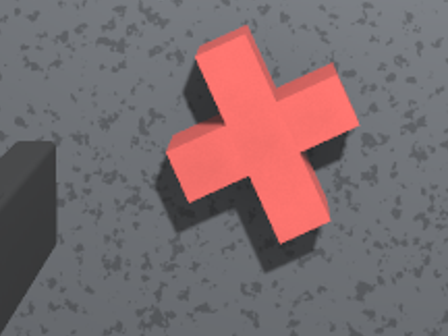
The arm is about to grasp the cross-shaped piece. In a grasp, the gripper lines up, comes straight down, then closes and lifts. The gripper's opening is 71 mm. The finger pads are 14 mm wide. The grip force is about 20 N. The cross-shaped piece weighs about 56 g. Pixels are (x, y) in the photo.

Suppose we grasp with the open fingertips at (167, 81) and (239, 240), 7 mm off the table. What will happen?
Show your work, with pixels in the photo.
Way in: clear.
The fingers overlap it by 14 mm from their tips.
Width at the pads: 21 mm
Once gripped, the pads press on it head-on.
Weight: about 56 g
Center of mass: (263, 130), 28 mm horizontally from the middle of where it's gripped
The pads can hold that.
Answer: It's held firmly, and lifts cleanly.
